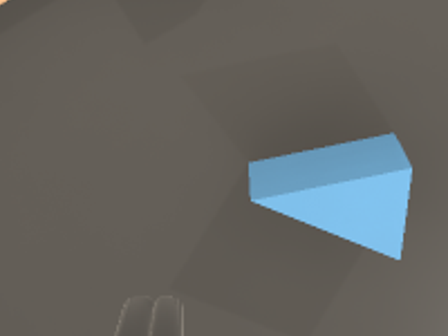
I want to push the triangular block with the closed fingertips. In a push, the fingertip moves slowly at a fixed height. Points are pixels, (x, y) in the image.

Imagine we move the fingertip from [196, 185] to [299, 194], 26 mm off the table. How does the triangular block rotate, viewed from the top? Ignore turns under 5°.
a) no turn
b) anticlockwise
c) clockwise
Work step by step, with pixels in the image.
In the image, it goes mostly right.
The center of mass is at [347, 189]. Projected to the push's height, it's at [350, 199].
The push's line passes through the center of mass.
Pushing right, through the center of mass, slides it with almost no turn.
Answer: a
